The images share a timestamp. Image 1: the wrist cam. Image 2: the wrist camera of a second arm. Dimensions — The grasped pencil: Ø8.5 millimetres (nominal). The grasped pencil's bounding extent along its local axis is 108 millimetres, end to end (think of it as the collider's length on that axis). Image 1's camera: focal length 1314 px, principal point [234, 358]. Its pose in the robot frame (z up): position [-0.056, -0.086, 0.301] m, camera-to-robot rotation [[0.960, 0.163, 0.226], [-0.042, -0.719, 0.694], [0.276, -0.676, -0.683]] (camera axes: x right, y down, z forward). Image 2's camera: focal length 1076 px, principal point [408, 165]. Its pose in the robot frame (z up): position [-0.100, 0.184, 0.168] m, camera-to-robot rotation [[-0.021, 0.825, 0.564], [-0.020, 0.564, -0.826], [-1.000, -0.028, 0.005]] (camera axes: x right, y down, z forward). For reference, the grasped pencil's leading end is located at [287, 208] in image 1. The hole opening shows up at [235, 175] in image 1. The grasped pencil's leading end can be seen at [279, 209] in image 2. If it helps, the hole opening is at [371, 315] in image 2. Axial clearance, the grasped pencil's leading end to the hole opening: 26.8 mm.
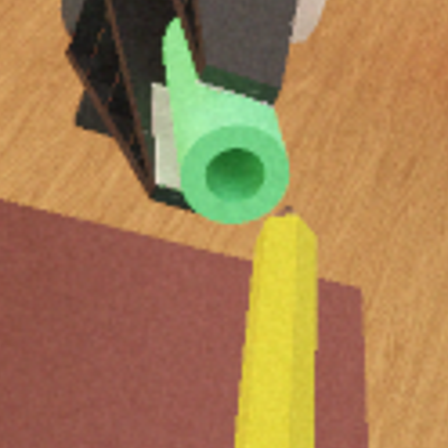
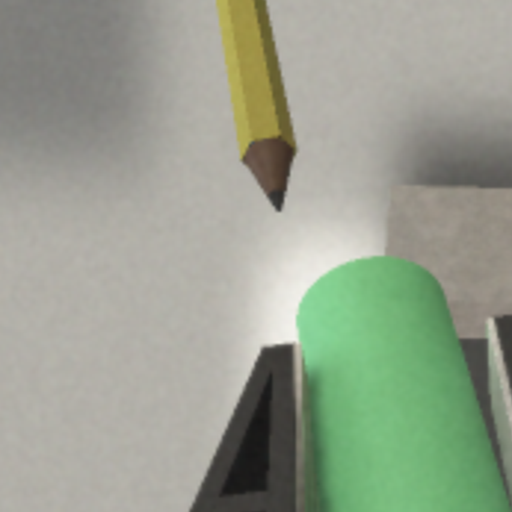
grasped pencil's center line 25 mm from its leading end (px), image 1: [283, 285]
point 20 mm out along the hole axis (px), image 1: [247, 235]
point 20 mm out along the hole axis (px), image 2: [350, 216]
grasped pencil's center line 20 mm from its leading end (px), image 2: [262, 117]
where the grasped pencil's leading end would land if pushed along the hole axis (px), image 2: [295, 340]
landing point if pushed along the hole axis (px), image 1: [266, 128]
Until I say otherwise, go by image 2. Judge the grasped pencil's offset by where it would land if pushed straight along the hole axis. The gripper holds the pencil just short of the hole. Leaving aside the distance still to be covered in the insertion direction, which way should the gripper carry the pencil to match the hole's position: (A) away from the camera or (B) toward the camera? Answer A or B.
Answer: B
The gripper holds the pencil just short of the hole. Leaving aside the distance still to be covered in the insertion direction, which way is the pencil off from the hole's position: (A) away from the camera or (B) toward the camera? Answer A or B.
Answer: A
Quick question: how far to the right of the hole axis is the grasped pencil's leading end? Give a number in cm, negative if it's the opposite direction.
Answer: -1.0
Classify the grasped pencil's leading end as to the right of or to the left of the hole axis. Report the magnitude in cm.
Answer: left, 1.0 cm
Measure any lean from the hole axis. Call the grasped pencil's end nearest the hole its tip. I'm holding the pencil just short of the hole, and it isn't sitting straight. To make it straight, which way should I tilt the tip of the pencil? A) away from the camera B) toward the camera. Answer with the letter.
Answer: B
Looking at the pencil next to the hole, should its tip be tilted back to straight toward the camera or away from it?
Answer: Its tip should be tilted back toward the camera.
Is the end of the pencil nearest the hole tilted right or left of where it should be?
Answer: right
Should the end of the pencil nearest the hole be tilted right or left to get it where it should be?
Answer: left
